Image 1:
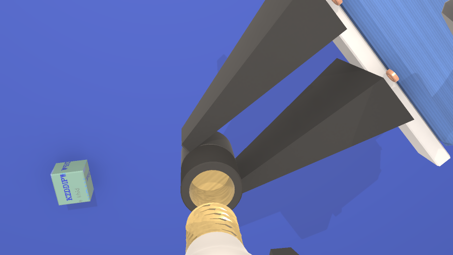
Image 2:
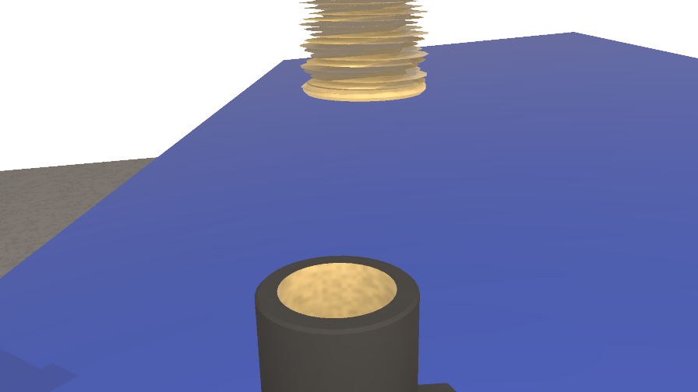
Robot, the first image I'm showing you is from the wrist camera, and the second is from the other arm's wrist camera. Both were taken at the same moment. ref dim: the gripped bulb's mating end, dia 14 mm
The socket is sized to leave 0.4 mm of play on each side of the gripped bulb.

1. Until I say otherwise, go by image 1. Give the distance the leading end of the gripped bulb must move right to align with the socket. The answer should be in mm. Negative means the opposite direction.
1
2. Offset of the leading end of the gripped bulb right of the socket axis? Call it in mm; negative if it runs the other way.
-1
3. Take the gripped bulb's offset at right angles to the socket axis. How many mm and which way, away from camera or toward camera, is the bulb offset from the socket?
3 mm toward the camera.
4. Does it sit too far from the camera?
No.
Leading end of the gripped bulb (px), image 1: (211, 224)
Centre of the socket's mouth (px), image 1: (212, 190)
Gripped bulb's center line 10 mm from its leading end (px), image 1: (214, 247)
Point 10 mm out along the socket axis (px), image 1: (214, 206)
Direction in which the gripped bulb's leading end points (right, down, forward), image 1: [-0.10, -0.33, 0.94]
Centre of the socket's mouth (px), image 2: (337, 288)
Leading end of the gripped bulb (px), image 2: (364, 91)
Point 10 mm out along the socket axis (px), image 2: (335, 212)
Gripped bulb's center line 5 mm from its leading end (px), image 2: (363, 44)
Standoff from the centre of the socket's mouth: 24 mm
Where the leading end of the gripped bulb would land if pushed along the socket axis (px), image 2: (366, 290)
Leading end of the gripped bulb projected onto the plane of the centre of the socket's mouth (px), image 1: (206, 182)
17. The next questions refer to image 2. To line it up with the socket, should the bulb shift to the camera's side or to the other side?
the other side
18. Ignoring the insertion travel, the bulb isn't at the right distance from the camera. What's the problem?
It's too close to the camera.
